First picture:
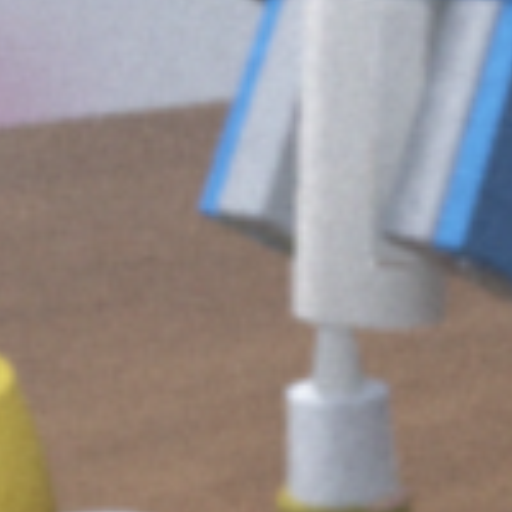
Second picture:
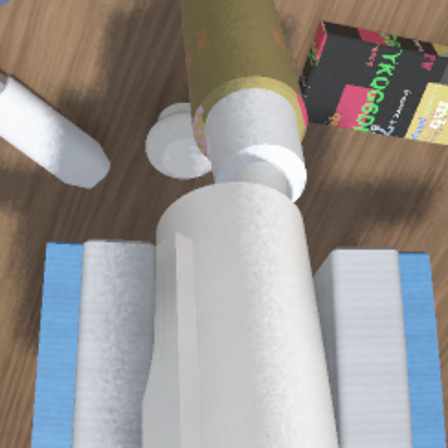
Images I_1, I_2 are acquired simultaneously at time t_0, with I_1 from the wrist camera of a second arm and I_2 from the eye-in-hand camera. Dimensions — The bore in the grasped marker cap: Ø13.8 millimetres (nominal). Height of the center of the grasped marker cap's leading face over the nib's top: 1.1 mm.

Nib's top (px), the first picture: (335, 323)
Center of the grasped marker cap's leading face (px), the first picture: (369, 318)
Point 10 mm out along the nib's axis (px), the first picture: (331, 240)
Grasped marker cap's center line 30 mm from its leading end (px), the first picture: (379, 60)
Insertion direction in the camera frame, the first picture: [0.04, 1.00, 0.03]
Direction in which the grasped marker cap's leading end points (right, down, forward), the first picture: [-0.04, 1.00, -0.05]
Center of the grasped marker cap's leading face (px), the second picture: (229, 232)
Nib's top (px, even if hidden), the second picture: (268, 222)
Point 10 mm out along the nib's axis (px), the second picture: (279, 278)
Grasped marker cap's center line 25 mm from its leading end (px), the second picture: (244, 408)
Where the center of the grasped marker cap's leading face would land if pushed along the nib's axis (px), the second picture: (229, 226)
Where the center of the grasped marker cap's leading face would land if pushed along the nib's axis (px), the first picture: (370, 327)
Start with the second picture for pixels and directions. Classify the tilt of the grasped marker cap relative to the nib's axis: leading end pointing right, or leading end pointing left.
Right
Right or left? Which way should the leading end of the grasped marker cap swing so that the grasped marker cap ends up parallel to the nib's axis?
Left
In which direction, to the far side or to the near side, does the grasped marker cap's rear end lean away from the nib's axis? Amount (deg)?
Far side, 6.2°
